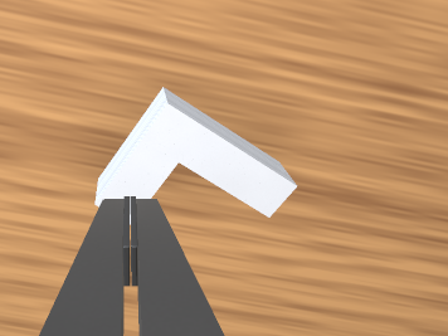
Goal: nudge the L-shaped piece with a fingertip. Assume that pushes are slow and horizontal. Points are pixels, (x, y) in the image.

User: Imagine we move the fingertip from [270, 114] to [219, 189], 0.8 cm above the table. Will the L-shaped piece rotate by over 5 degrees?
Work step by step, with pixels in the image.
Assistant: In the image, it goes mostly down.
The center of mass is at [187, 158]. Projected to the push's height, it's at [185, 153].
The push's line passes right of the center of mass.
Pushing down, right of the center of mass, turns it clockwise.
Answer: Yes
